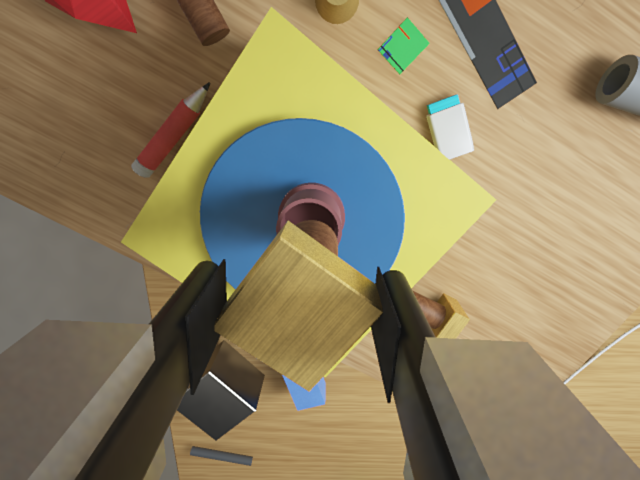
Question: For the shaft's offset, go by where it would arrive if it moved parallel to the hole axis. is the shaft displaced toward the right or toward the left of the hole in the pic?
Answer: toward the right
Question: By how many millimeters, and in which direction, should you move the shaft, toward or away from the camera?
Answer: 3 mm toward the camera
